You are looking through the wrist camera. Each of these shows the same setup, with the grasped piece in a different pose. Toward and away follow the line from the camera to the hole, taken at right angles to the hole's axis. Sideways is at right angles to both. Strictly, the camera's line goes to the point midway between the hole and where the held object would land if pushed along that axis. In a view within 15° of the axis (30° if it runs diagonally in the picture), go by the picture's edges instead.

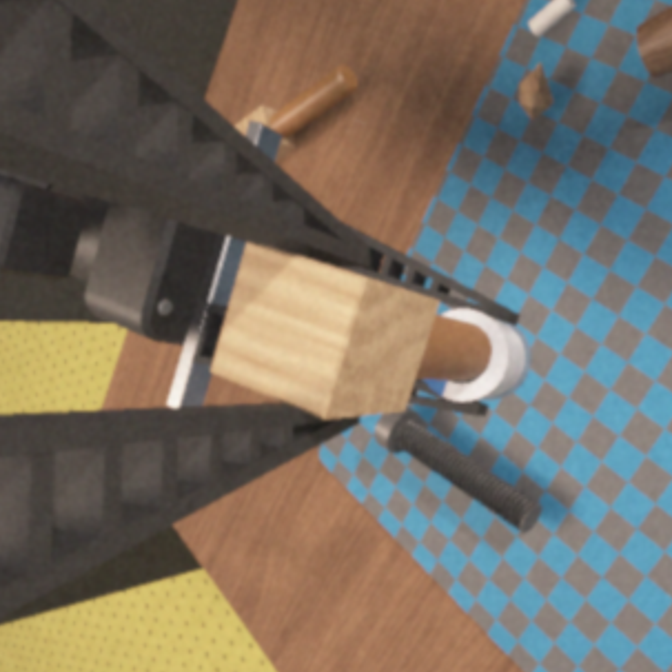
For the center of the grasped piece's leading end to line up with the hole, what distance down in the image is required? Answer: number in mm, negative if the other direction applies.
1.0
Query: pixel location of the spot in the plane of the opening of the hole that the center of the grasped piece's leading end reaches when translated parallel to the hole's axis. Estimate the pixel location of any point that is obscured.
[466, 351]
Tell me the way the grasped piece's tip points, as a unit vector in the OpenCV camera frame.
[0.39, -0.01, 0.92]
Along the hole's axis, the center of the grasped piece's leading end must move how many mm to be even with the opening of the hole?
Can't tell exactly from nearly end-on: about 0 to 4 mm. A look from the side would settle it.

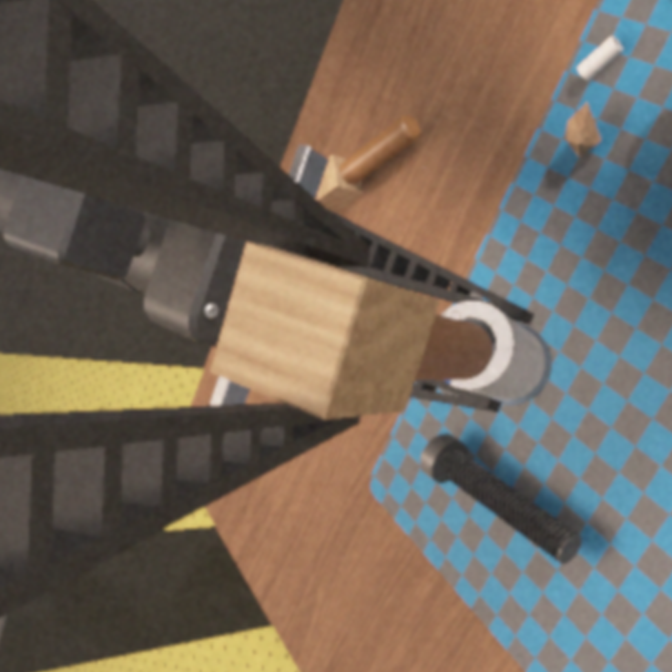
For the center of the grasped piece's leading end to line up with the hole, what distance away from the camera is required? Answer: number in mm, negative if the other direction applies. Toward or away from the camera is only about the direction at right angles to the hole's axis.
2.6
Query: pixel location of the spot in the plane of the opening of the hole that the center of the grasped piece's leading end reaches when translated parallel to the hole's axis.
[475, 355]
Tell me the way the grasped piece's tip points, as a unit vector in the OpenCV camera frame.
[0.39, -0.01, 0.92]
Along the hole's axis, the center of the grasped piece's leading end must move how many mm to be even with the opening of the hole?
8.1 mm

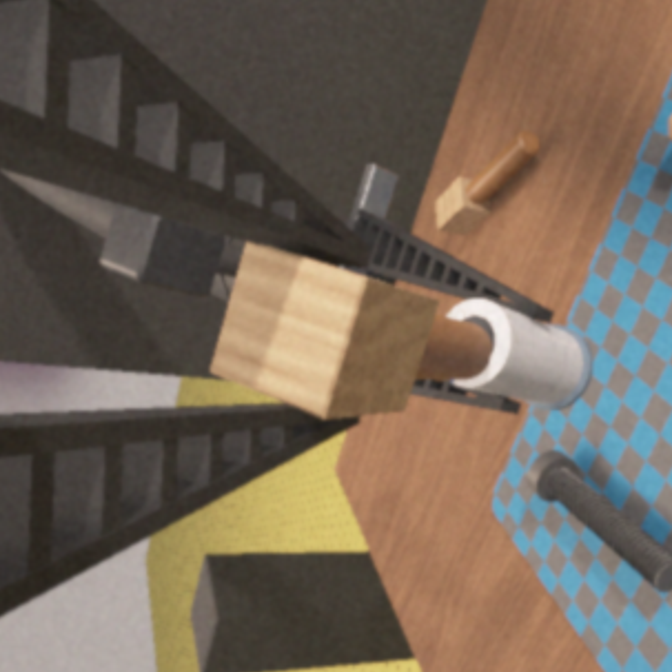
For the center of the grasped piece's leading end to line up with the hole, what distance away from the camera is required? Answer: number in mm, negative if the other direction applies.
3.3
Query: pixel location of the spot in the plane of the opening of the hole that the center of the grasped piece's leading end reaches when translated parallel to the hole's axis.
[478, 355]
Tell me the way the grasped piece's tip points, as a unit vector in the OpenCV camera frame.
[0.39, -0.01, 0.92]
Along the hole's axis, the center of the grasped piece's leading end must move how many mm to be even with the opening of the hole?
5.9 mm

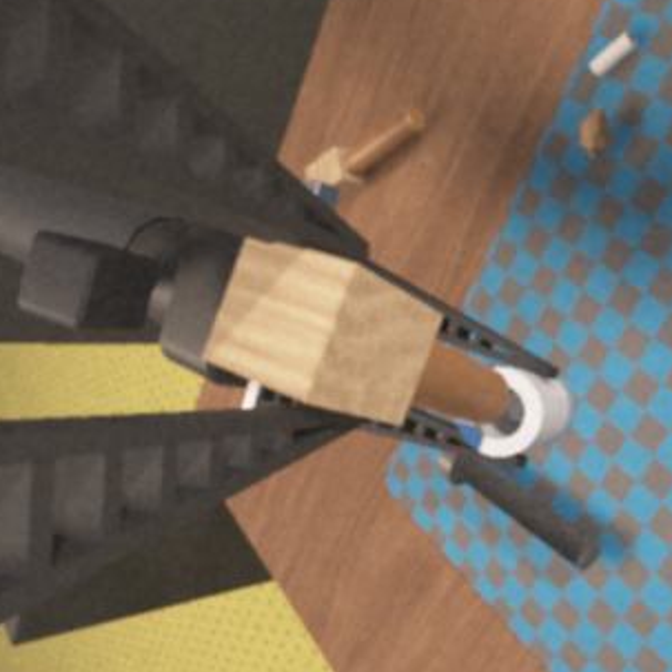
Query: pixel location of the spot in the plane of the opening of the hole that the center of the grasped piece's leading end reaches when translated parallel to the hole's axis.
[496, 396]
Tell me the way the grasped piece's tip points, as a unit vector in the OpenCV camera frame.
[0.46, 0.14, 0.88]
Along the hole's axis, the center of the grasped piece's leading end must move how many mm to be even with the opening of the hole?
11.4 mm

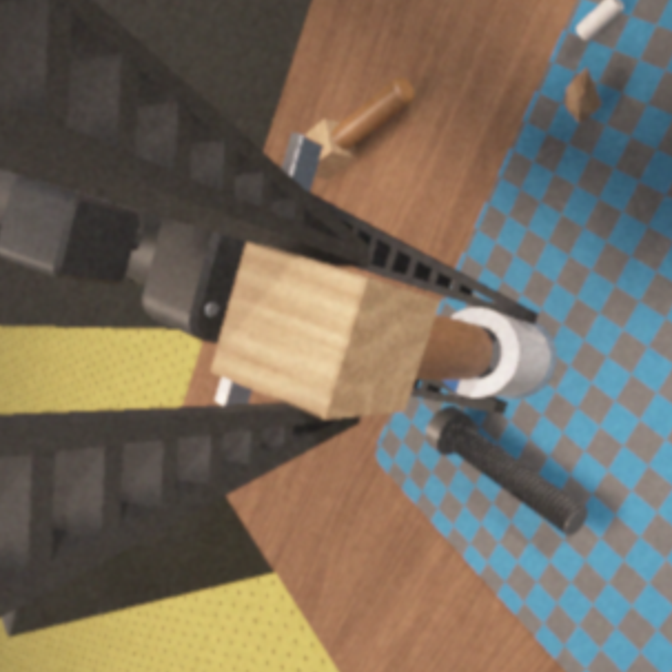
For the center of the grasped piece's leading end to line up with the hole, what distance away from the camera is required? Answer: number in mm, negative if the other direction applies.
0.0
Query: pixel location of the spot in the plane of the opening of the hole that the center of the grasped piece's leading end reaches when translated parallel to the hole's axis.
[474, 352]
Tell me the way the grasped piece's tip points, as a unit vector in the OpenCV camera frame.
[0.39, -0.01, 0.92]
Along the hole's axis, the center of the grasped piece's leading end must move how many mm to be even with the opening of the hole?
7.9 mm

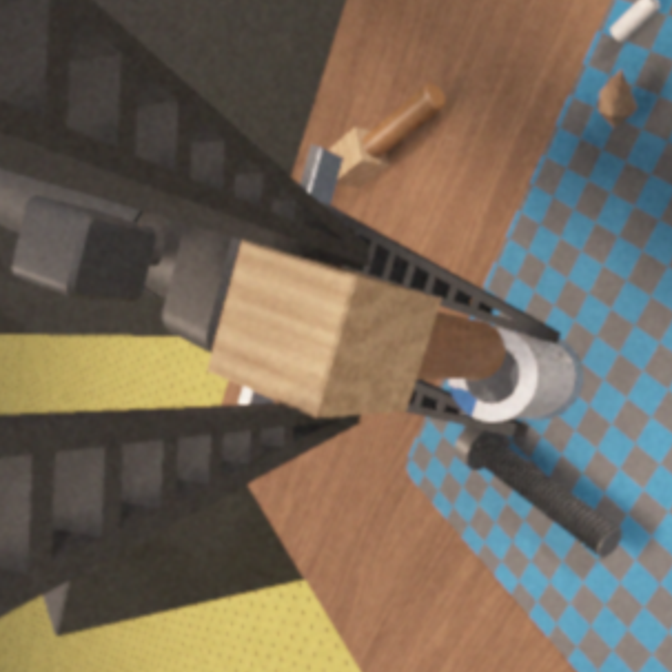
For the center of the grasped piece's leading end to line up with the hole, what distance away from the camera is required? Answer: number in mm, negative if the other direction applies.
-3.6
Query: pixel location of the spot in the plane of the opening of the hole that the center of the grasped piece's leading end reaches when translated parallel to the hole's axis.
[480, 351]
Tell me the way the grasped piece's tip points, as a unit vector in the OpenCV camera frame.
[0.44, -0.01, 0.90]
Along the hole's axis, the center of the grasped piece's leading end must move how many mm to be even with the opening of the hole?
0.8 mm

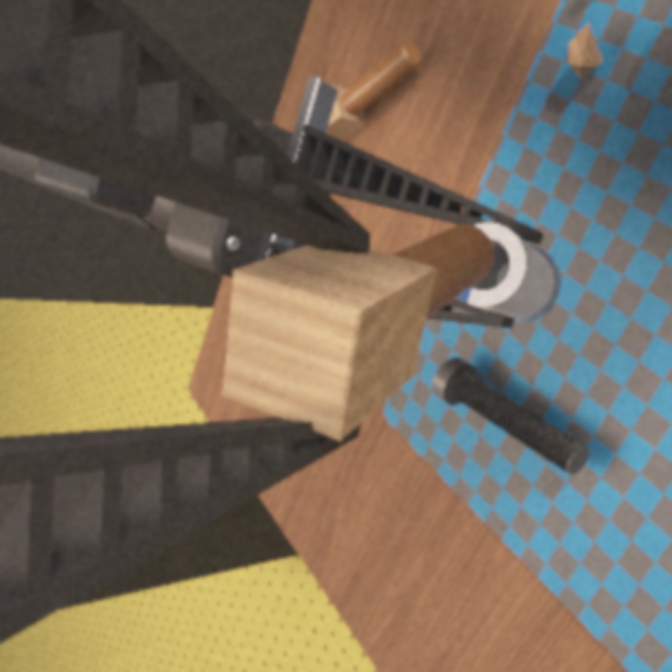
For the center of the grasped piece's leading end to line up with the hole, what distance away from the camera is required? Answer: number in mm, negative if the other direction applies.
3.4
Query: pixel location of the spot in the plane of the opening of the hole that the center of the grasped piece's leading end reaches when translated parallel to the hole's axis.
[495, 268]
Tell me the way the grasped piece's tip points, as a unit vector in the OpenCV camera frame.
[0.39, -0.33, 0.86]
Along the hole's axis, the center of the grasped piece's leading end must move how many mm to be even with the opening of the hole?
26.7 mm
